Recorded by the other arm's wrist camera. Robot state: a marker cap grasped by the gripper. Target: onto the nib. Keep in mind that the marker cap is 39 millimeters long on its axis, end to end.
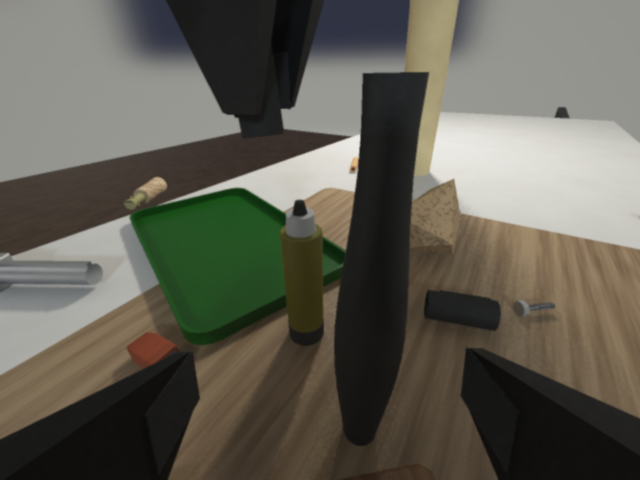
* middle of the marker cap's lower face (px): (263, 135)
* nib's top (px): (299, 201)
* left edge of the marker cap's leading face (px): (242, 138)
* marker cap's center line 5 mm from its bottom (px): (261, 123)
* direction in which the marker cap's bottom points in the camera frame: [0.11, 0.92, 0.39]
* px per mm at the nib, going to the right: 2.2
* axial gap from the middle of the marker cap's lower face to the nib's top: 27 mm
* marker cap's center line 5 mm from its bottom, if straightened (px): (262, 123)
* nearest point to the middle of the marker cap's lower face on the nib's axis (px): (295, 138)
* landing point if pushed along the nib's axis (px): (270, 196)
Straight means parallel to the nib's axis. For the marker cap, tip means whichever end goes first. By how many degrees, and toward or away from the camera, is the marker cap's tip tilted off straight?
8.2 degrees, toward the camera.
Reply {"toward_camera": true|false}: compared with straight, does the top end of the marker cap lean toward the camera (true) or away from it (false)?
{"toward_camera": false}
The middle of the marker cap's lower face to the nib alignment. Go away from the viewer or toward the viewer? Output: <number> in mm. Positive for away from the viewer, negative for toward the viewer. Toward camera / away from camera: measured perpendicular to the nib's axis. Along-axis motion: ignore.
-8
